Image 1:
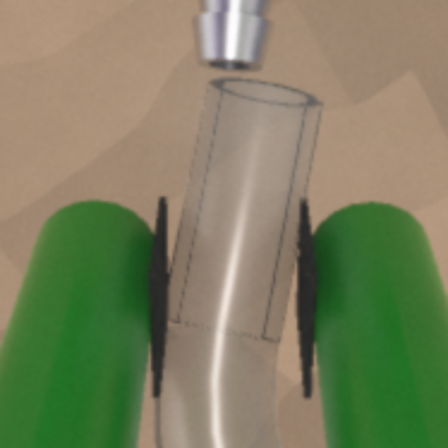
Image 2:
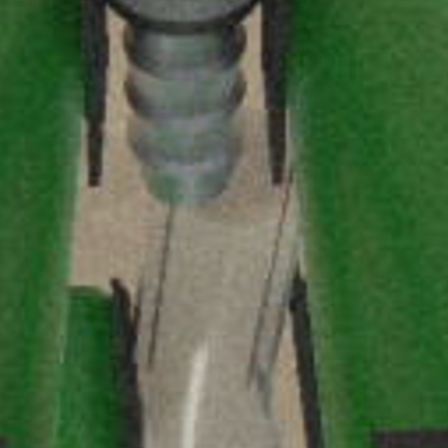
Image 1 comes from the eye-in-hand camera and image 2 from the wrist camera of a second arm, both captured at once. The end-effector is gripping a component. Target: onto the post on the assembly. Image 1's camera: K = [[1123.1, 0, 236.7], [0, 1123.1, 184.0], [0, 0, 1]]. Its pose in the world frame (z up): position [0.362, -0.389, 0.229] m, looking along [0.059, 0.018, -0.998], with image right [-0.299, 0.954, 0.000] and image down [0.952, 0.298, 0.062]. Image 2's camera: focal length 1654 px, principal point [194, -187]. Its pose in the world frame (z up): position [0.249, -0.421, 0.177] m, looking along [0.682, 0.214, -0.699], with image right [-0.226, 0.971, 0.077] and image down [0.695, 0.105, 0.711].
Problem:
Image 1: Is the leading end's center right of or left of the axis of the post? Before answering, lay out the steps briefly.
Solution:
Leading end at [265, 92], post at [229, 65]
Gap along the axis ≈ 2.2 mm
Pushed straight on, it lands at [266, 73]
Its miss has a component of 37.6 px right
Scale that way ≈ 9.11 px/mm
Offset = 37.6 / 9.11 = 4.1 mm
Final answer: Right
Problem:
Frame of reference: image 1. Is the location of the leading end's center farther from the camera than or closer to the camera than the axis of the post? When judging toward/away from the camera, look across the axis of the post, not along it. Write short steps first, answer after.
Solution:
Image 1: leading end at [265, 92], post at [229, 65]
Image 2: leading end at [235, 160], post at [186, 171]
Let g be the gap along the axis, d the offset away from image 1's camera, and s the offset to the right in image 1
s ≈ 4.1 mm
In image 1 it looks 2.7 mm out along the axis: 0.98 g + 0.2 d = 2.7
In image 2 it looks -0.8 mm out along the axis: 0.66 g - 0.75 d - 0.04 s = -0.8
Solving: g = 2.2 mm, d = 2.8 mm
Final answer: Farther
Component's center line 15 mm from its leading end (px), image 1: [240, 225]
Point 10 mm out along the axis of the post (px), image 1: [222, 156]
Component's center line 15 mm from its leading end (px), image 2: [215, 279]
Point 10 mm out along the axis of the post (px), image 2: [187, 253]
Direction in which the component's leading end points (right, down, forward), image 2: [0.10, -0.81, -0.58]
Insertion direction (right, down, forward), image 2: [-0.01, -0.80, -0.59]
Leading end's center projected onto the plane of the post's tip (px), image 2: [235, 142]
